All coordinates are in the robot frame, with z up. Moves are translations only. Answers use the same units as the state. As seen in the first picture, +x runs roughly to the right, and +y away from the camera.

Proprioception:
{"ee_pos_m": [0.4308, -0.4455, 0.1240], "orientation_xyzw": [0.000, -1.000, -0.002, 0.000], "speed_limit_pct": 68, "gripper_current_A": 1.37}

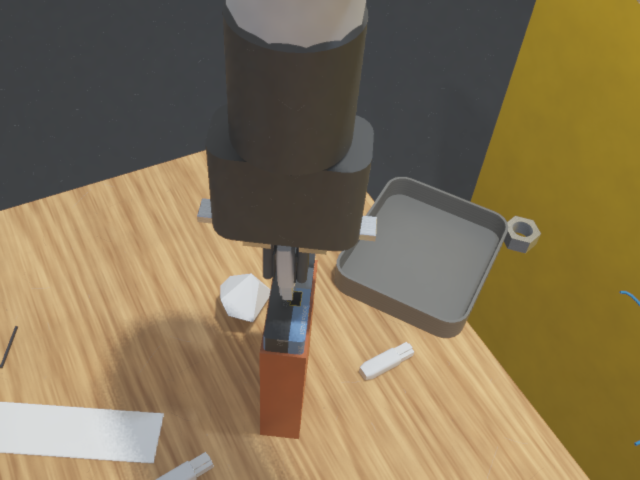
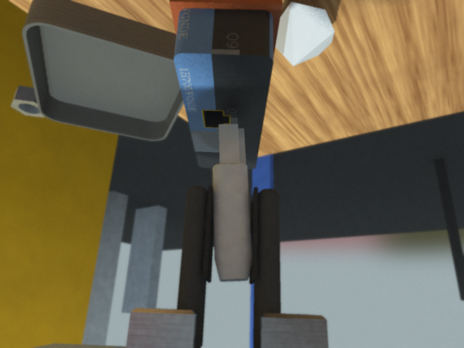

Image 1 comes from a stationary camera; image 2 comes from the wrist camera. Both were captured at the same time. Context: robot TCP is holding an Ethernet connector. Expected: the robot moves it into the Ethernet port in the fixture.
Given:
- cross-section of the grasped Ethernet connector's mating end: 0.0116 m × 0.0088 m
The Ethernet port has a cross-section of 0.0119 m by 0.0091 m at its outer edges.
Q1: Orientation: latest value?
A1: [0.000, -1.000, -0.002, 0.000]
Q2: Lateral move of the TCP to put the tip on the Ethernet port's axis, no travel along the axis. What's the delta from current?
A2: [0.0055, -0.0004, 0.0000]
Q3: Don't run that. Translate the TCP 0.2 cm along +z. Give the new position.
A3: [0.4308, -0.4455, 0.1260]
